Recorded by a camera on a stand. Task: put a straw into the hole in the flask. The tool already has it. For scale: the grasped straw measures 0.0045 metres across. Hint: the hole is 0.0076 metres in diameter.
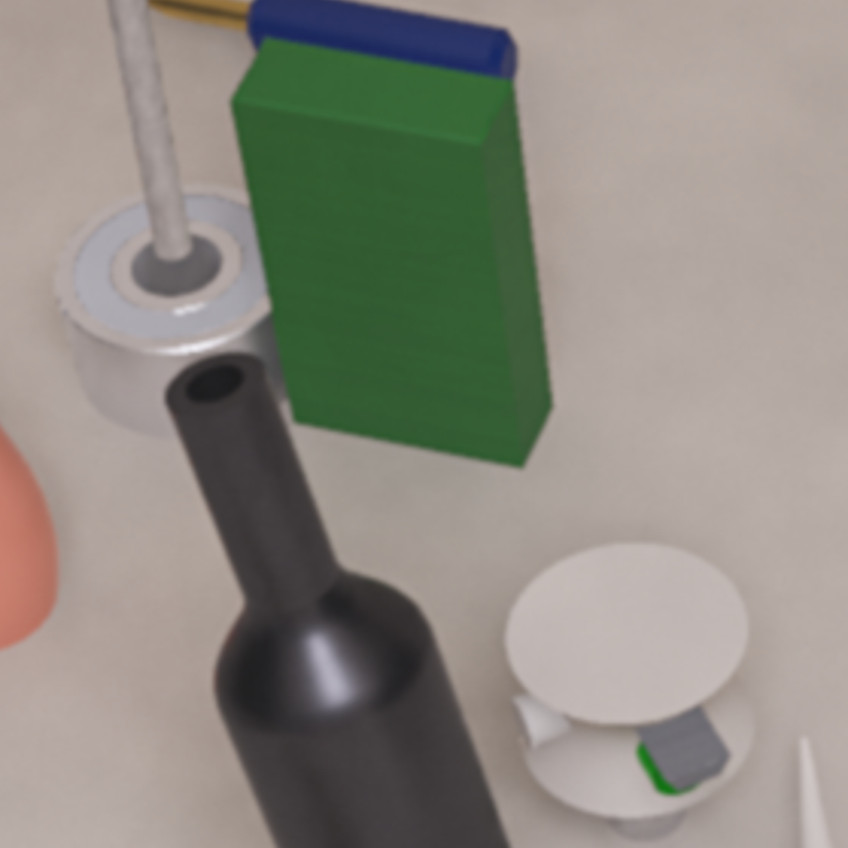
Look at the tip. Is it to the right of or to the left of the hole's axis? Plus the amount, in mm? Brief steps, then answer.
Tip at (173, 248), hole at (214, 383)
Gap along the axis ≈ 19.0 mm
Pushed straight in, it lands at (223, 377)
Its miss has a component of 10.3 px to the right
Scale that way ≈ 8.18 px/mm
Offset = 10.3 / 8.18 = 1.3 mm
=> 1.3 mm right

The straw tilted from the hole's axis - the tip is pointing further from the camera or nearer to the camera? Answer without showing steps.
further

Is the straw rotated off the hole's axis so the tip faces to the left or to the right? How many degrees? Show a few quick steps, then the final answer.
Tip at (173, 248)
30 mm back along its center line: (132, 32)
If it were straight, that would be at (88, 28)
The difference has a component of 39.3 px to the right
At about 8.84 px/mm, that's 39.3 / 8.84 = 4.4 mm
Its tail end leans asin(4.4 / 30) = 8° that way, so its tip points to the left
=> 8° left
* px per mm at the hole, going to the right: 8.2
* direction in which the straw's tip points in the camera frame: [0.06, 0.65, 0.76]
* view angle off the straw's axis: 54°
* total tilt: 11°
